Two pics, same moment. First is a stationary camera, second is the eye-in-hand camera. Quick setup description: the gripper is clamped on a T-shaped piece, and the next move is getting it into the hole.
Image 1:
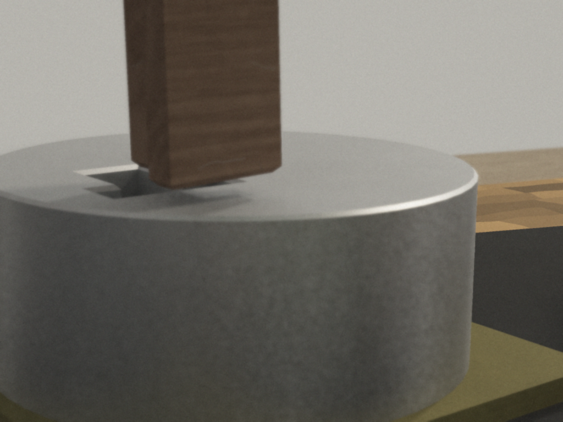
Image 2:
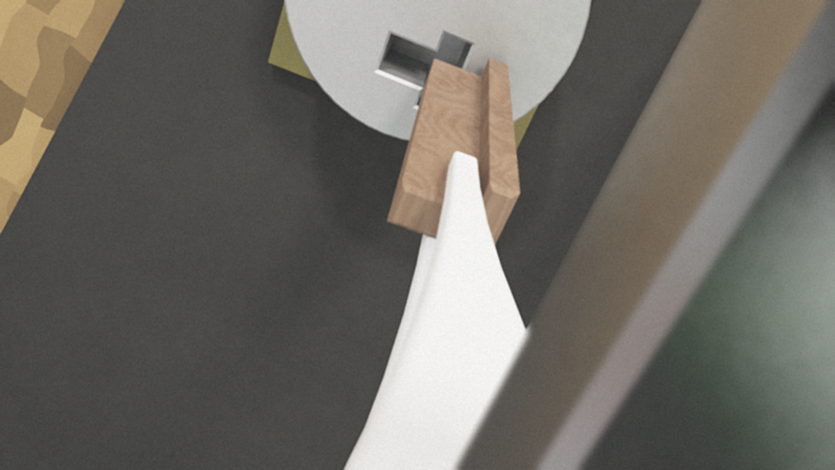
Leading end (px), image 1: (190, 172)
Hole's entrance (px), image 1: (143, 178)
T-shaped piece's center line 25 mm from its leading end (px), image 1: (184, 27)
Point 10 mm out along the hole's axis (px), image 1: (142, 124)
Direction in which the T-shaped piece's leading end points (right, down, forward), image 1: [0.02, 0.97, 0.23]
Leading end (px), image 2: (462, 83)
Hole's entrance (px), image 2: (420, 67)
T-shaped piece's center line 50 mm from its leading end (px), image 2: (455, 140)
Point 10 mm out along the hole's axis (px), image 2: (418, 74)
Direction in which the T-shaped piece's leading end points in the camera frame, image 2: [0.09, -0.49, 0.87]
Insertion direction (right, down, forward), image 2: [0.07, -0.46, 0.88]
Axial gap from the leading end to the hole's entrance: 0.32 cm
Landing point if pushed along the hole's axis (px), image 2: (462, 81)
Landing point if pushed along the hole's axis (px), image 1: (190, 190)
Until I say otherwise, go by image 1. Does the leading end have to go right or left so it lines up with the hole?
Left
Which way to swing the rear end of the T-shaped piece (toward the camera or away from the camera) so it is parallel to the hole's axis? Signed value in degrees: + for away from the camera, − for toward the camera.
1
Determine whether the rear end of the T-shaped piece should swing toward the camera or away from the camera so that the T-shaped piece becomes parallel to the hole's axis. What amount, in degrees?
Away, 1°
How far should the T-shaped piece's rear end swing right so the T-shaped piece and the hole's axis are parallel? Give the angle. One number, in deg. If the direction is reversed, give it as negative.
2
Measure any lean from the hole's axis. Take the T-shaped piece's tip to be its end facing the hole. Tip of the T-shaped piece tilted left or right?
Right
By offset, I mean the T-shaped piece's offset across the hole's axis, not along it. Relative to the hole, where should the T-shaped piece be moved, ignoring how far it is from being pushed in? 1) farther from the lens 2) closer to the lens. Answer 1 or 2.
1
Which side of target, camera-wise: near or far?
Near.
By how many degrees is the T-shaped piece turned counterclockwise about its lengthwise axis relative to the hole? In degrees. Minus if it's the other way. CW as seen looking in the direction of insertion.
1
